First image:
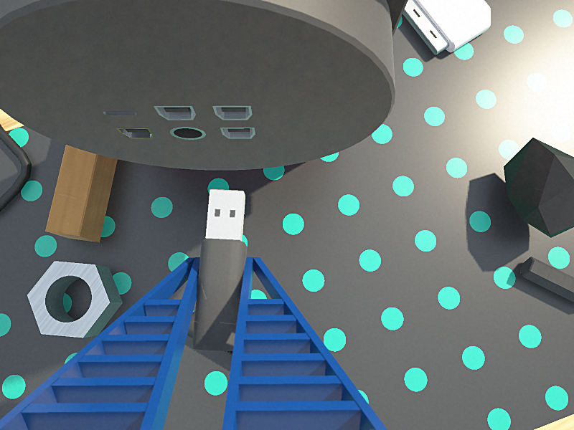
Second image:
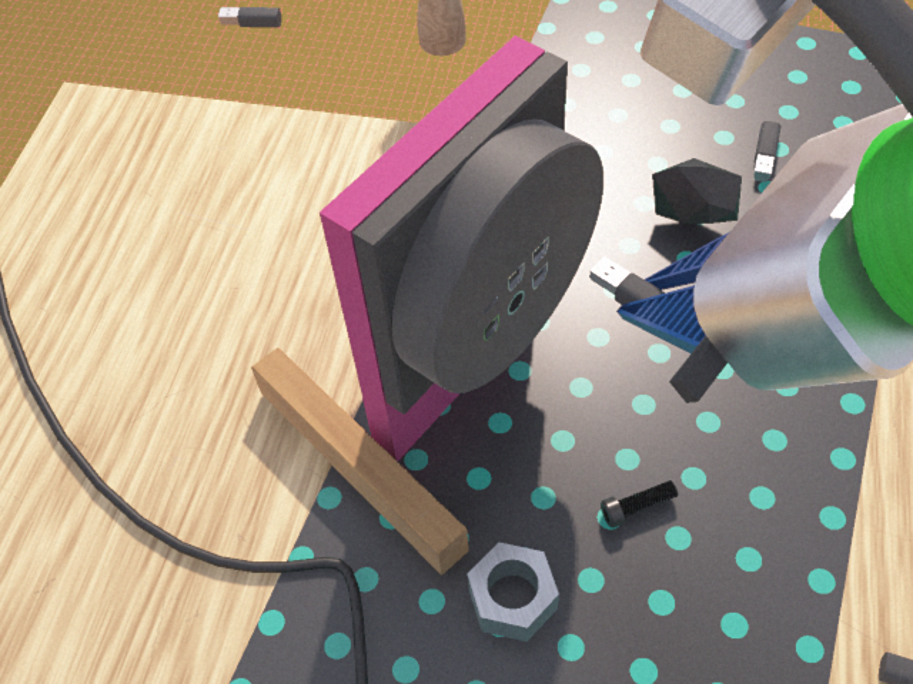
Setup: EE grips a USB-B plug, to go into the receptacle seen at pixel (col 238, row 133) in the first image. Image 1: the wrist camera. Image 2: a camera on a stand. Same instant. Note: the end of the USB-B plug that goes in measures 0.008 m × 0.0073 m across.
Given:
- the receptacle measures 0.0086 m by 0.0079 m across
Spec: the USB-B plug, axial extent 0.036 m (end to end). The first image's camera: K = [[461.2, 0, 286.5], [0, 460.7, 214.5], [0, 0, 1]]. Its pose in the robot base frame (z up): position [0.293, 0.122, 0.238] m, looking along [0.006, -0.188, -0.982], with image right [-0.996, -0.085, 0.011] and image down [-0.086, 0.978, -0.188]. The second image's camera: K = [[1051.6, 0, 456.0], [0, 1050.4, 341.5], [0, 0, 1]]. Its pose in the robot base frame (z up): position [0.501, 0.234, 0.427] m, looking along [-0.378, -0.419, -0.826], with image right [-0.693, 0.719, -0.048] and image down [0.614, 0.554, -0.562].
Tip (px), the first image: [228, 193]
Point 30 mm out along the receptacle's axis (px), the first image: [237, 231]
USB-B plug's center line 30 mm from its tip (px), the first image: [218, 319]
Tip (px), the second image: [595, 269]
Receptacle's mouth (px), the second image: [539, 277]
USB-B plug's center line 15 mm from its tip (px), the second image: [629, 290]
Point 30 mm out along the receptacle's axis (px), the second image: [604, 314]
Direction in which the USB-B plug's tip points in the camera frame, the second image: [-0.74, -0.53, 0.41]
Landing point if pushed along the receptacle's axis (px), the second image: [540, 238]
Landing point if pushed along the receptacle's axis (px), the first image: [230, 99]
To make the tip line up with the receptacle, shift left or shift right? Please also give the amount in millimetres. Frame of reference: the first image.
Right, 2 mm
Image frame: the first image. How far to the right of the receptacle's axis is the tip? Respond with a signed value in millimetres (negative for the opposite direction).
-2
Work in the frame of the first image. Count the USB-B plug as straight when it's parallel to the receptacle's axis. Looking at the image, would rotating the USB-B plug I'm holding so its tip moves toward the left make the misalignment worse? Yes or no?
No
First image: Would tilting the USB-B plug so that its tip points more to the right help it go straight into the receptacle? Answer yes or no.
no
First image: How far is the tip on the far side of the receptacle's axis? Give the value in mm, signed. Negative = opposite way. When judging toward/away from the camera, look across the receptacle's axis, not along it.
-23
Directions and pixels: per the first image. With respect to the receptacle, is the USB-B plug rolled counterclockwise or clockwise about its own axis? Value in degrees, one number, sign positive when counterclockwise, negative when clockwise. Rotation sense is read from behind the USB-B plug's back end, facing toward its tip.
1
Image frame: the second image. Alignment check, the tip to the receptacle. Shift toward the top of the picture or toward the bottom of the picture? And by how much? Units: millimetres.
Down, 13 mm
